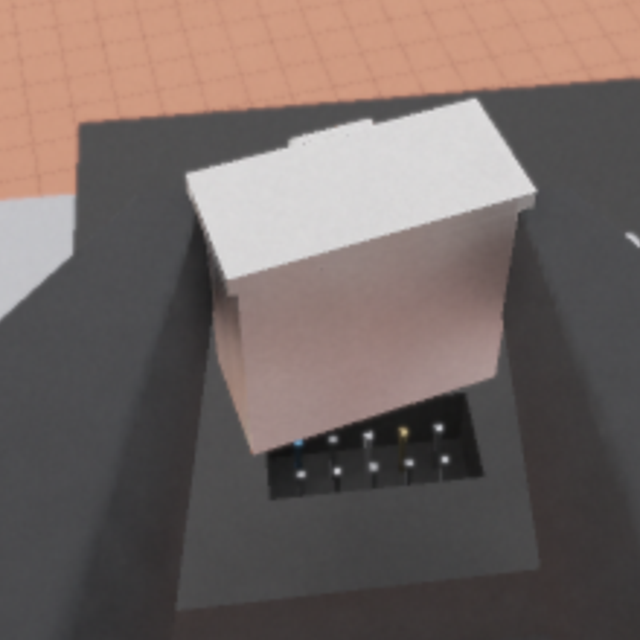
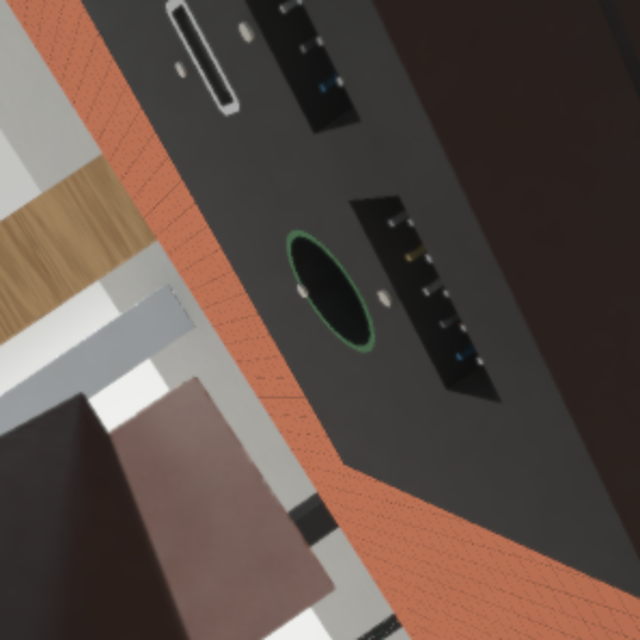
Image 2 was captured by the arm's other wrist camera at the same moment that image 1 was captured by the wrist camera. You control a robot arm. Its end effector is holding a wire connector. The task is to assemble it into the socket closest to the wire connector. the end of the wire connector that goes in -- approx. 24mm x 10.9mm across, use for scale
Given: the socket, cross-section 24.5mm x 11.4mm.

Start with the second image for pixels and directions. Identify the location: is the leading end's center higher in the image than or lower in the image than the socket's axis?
Lower

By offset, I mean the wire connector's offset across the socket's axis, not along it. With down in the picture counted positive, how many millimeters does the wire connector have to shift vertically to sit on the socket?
-5.4 mm

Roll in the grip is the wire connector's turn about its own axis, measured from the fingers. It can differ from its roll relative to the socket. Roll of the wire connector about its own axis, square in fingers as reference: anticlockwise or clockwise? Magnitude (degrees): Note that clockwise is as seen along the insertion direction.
Anticlockwise, 21°

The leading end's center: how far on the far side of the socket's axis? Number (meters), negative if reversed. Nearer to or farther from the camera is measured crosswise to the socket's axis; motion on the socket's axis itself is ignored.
-0.0060

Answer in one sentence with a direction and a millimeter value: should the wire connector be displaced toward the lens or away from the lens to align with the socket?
It should be displaced 6.0 mm away from the lens.

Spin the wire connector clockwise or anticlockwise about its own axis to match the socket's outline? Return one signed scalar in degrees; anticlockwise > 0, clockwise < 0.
-14
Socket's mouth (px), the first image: x=371, y=444
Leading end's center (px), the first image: x=355, y=369
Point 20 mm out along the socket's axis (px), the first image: x=374, y=343
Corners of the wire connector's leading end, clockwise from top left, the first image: x=218, y=361, x=447, y=292, x=494, y=378, x=253, y=456
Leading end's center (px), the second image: x=254, y=481
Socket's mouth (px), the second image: x=424, y=300
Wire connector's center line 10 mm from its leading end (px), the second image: x=170, y=539
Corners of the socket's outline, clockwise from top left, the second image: x=348, y=200, x=398, y=195, x=503, y=403, x=446, y=390
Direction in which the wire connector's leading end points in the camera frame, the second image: [0.83, -0.56, 0.05]
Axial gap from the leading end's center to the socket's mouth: 0.0268 m
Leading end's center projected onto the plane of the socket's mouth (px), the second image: x=475, y=329
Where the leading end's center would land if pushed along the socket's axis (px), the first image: x=353, y=506

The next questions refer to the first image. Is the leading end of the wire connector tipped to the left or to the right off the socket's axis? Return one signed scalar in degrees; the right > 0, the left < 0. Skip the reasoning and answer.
0

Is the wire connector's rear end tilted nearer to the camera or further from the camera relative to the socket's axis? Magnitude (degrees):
0°
